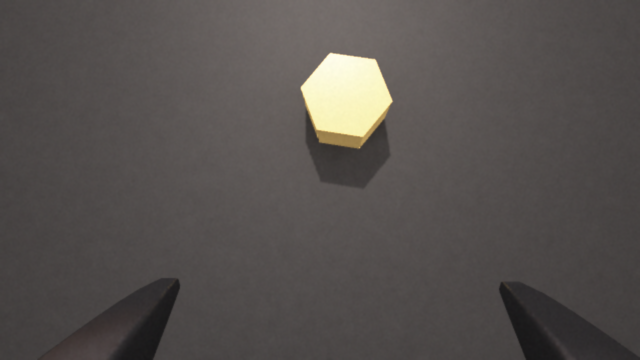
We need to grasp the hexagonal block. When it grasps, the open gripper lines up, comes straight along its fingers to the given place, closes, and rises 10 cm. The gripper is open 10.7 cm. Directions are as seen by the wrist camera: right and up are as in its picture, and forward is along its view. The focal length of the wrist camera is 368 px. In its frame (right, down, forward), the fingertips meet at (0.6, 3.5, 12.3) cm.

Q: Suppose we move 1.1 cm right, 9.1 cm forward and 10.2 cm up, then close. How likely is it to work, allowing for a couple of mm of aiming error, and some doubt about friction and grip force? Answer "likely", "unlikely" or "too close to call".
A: unlikely
